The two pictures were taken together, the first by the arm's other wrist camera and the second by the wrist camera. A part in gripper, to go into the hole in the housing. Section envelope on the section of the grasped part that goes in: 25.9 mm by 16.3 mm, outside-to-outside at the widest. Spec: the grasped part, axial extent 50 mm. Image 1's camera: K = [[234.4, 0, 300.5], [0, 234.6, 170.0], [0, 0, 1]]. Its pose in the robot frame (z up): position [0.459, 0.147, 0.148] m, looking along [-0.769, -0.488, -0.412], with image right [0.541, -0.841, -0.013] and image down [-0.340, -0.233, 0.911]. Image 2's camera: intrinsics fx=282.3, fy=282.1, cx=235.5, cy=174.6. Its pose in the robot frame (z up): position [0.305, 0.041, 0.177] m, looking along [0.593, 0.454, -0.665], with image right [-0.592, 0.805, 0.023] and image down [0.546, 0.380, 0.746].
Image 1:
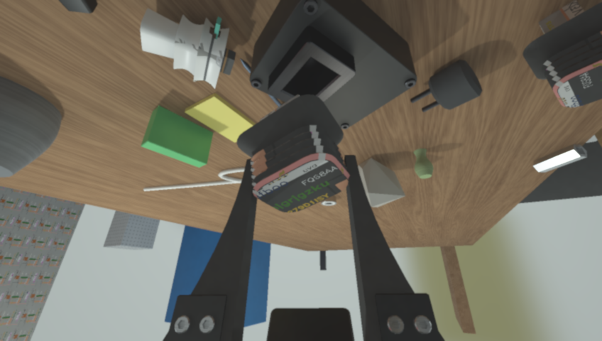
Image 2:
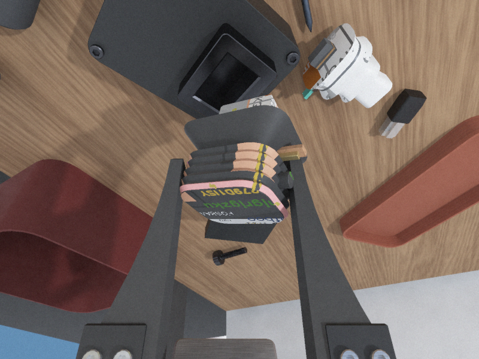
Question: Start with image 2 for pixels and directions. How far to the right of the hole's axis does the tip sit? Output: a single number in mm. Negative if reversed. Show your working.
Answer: Tip at (253, 111), hole at (225, 87)
Gap along the axis ≈ 22.4 mm
Pushed straight in, it lands at (250, 86)
Its miss has a component of 24.6 px to the right
Scale that way ≈ 1.9 px/mm
Offset = 24.6 / 1.9 = 12.9 mm
Answer: 12.9
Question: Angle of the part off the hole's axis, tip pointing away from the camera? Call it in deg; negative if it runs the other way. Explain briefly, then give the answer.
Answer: If it were straight, the part would be seen about 36° from end-on
It's seen about 48° from end-on
Its tail end leans 48 - 36 = 12° further from the camera, so its tip points nearer to the camera
Answer: -12
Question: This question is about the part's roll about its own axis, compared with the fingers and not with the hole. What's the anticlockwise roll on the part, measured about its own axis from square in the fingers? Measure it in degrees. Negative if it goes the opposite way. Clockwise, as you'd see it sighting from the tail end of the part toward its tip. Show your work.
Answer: Across its tip, its midline runs from (230, 116) to (277, 106)
Square in the fingers, that would run from (227, 107) to (278, 115)
So it's rolled about 28° anticlockwise
Answer: 28
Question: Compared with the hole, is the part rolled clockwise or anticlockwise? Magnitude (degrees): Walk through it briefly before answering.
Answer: Across its tip, its midline runs from (230, 116) to (277, 106)
Matched to the hole, that would run from (237, 122) to (271, 98)
So it's rolled about 25° clockwise
Answer: Clockwise, 25°
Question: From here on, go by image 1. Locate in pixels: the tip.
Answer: (286, 115)
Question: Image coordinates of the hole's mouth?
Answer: (309, 83)
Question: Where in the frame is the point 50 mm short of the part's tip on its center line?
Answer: (303, 189)
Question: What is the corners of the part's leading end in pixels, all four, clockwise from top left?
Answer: (260, 118), (297, 94), (311, 112), (277, 133)
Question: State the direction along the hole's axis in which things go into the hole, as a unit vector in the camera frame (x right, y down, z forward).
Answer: [0.01, -0.91, 0.41]
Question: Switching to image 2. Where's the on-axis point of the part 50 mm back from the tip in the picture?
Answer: (232, 207)
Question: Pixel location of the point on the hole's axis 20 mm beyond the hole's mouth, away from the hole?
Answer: (225, 109)
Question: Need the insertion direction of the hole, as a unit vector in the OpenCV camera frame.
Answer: [-0.02, -0.75, 0.67]
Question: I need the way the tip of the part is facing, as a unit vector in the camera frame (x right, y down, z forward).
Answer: [0.19, -0.85, 0.49]
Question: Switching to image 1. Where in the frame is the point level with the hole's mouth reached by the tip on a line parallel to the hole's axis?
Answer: (288, 85)
